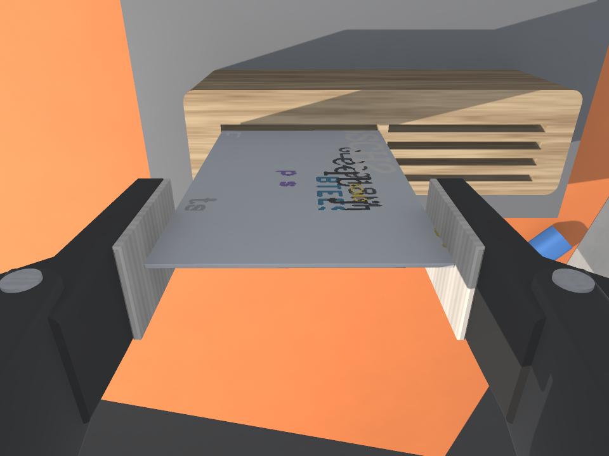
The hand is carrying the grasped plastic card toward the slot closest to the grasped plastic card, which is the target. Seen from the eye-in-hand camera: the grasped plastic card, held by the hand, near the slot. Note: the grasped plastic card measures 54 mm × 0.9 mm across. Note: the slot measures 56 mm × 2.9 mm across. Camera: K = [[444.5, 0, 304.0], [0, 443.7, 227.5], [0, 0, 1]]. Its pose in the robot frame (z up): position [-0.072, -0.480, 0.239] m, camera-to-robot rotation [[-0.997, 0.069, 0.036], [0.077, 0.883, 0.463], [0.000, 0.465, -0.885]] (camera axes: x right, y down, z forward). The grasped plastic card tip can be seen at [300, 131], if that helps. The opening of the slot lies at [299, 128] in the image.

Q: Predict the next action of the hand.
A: It's lined up and straight, so slide it straight in.

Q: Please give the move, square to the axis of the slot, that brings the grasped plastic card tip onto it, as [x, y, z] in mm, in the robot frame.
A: [0.4, 0.0, 0.0]

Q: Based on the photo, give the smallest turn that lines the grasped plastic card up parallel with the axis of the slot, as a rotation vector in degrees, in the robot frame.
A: [0, 0, 0]
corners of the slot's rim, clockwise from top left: [220, 124], [379, 124], [378, 132], [221, 132]
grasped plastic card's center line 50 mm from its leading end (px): [300, 187]
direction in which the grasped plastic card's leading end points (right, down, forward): [0.00, -0.46, 0.89]
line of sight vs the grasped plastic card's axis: 15 degrees
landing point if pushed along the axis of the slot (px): [300, 128]
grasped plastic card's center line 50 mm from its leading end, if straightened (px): [299, 187]
